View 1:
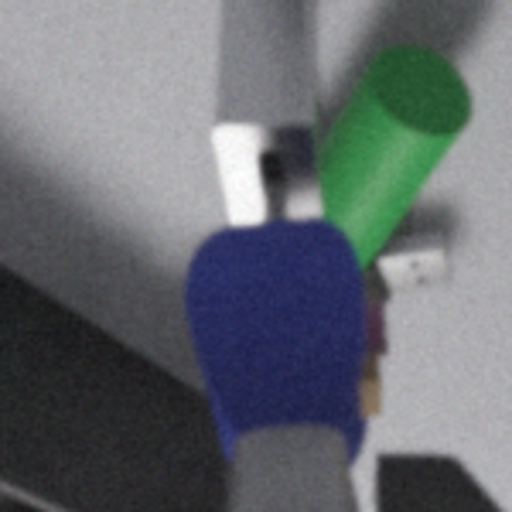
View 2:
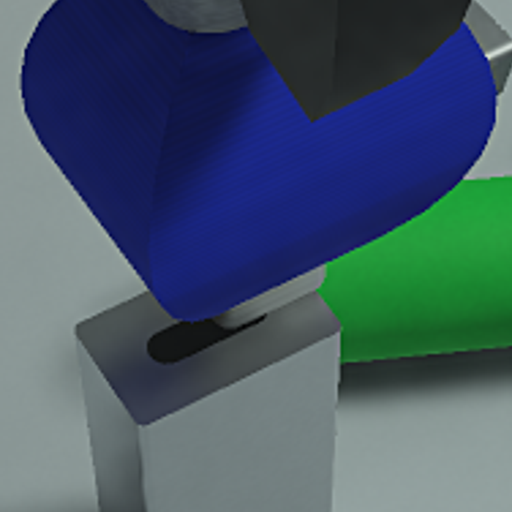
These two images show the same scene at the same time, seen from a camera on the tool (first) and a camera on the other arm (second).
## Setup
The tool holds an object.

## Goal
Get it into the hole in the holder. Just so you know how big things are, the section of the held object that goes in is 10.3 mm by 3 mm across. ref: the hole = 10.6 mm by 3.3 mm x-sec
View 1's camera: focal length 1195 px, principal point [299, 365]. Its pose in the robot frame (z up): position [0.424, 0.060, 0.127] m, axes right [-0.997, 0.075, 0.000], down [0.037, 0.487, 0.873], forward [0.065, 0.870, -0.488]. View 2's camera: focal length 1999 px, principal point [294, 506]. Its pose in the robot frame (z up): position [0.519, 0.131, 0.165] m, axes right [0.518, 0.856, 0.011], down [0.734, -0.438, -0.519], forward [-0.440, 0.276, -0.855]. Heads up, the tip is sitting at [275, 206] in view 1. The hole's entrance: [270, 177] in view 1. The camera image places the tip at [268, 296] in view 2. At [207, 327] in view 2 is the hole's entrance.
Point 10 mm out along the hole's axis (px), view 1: [269, 245]
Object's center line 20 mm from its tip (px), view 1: [283, 343]
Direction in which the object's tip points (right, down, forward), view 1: [-0.06, -0.87, 0.49]
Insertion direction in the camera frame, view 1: [0.00, -0.87, 0.49]
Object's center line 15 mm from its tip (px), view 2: [261, 164]
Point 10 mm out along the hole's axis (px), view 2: [204, 248]
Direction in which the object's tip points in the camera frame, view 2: [0.02, 0.56, 0.83]
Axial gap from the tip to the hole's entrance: 0.2 mm
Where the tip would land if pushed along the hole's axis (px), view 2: [268, 298]
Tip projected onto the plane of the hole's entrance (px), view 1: [275, 204]
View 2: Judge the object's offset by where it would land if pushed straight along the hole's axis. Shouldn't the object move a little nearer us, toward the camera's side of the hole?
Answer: Yes
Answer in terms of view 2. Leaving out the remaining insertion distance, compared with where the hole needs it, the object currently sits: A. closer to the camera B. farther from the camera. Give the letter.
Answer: B
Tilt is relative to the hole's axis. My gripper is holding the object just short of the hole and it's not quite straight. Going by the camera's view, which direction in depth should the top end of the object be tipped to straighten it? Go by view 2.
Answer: Toward the camera
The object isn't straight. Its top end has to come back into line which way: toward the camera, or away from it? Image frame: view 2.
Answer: toward
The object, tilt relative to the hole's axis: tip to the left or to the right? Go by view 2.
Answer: Right
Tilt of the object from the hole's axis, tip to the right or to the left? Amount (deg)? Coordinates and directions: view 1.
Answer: Left, 3°
